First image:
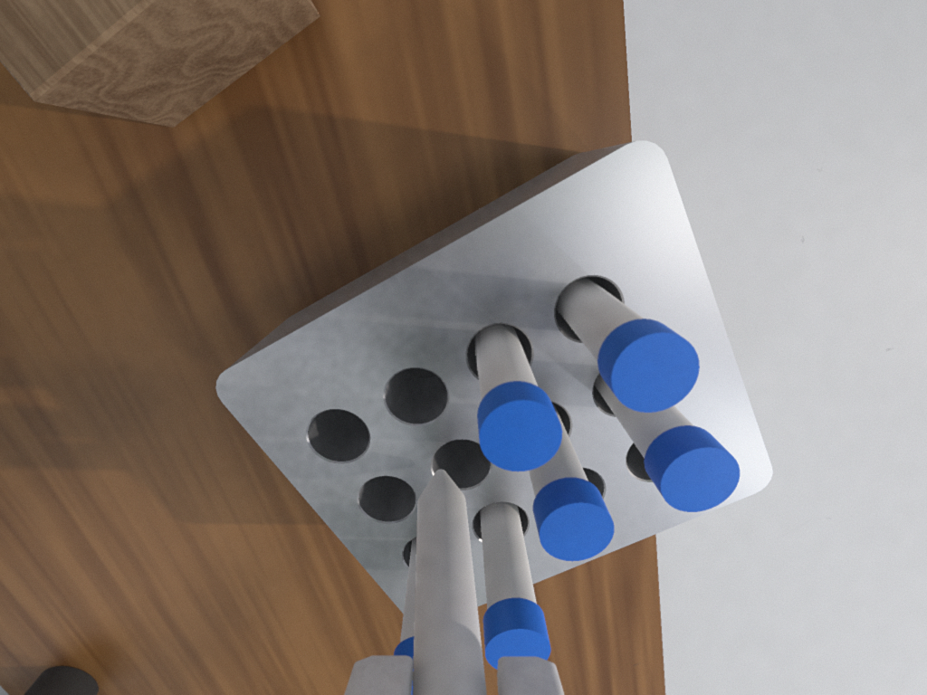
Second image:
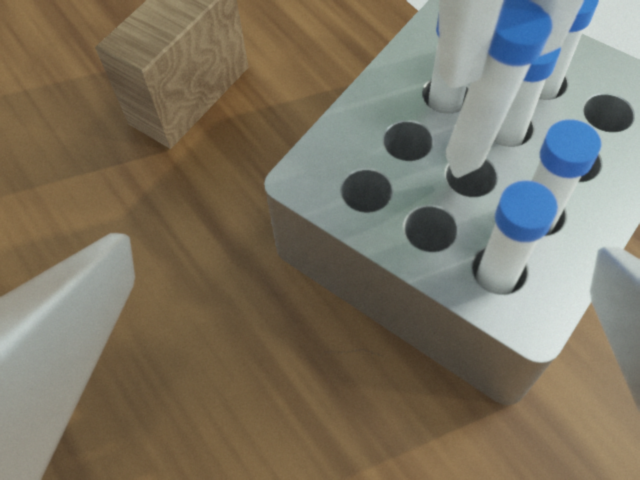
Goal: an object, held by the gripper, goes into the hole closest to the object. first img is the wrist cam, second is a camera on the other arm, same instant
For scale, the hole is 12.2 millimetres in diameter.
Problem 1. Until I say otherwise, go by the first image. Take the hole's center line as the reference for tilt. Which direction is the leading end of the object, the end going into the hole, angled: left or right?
left
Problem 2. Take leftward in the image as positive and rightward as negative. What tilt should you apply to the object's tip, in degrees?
-3°
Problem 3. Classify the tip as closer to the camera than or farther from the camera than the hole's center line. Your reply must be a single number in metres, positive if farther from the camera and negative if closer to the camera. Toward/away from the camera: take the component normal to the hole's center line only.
-0.0003
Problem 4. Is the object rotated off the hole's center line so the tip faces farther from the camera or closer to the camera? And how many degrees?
4 degrees closer
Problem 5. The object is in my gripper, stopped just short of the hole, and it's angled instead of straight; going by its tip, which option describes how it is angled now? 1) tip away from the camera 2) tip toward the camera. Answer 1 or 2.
2
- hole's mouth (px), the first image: [461, 465]
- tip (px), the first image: [440, 473]
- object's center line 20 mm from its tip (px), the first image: [444, 560]
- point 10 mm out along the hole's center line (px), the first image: [462, 498]
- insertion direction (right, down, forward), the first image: [-0.02, -0.36, 0.93]
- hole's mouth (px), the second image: [471, 175]
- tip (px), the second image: [457, 173]
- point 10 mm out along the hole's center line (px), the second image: [478, 150]
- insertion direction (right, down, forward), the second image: [0.04, 0.48, 0.88]
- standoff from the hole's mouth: 0.0030 m
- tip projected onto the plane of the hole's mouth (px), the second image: [455, 180]
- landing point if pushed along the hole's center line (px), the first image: [441, 464]
